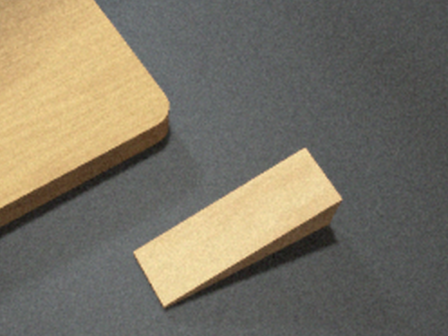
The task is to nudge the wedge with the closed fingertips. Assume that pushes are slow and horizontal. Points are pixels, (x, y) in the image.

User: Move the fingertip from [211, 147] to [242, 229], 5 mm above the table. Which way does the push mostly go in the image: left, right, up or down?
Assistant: down

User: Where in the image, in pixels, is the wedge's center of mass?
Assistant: [255, 220]

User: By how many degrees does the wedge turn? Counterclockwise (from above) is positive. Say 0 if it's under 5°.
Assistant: 29
